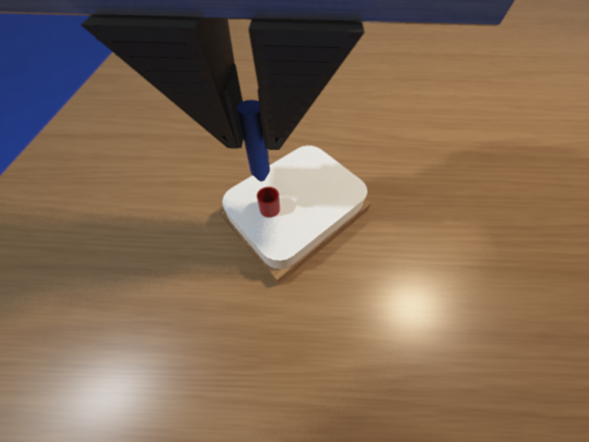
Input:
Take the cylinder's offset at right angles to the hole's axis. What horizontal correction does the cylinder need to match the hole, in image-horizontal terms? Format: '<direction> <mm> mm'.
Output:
right 2.0 mm
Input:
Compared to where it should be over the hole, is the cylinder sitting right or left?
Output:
left
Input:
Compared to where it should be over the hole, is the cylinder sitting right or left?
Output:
left
